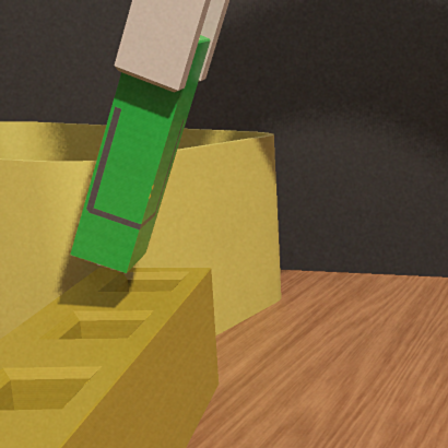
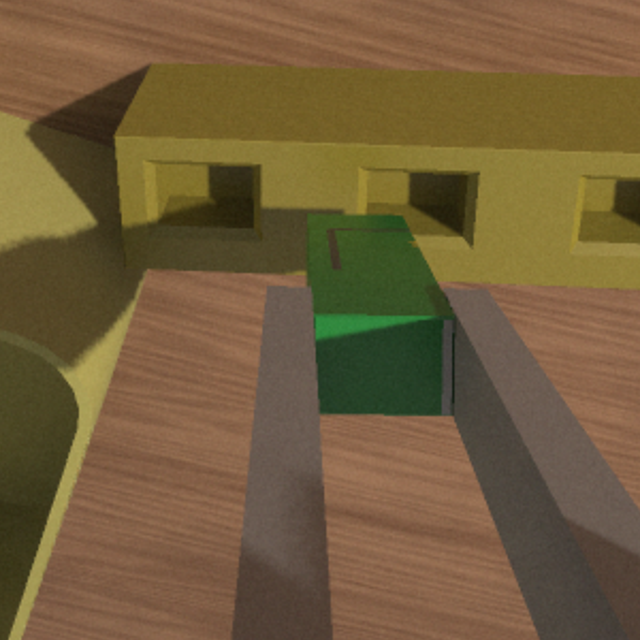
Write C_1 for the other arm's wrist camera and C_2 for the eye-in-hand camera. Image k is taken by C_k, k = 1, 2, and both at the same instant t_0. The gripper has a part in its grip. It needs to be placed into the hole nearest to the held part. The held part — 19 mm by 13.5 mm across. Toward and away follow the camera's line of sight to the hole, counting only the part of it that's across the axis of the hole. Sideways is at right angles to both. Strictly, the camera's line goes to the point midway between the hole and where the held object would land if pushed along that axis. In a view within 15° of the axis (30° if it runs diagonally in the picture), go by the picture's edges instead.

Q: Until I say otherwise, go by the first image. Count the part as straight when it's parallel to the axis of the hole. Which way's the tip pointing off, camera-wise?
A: Away from the camera.

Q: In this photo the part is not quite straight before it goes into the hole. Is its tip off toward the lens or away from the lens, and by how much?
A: Away from the lens, 10°

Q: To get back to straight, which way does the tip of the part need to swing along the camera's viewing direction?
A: Toward the camera

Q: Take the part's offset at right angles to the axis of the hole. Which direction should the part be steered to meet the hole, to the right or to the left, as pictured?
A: It should be steered to the left.

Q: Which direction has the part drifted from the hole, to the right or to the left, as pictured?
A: It has drifted to the right.

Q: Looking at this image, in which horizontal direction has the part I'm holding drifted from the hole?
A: To the right.

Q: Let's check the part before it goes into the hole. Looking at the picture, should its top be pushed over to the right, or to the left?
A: Left

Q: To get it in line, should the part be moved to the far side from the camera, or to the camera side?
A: To the camera side, 12.8 mm.

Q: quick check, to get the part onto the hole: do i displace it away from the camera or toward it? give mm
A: toward the camera, 12.8 mm

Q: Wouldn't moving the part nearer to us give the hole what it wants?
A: Yes
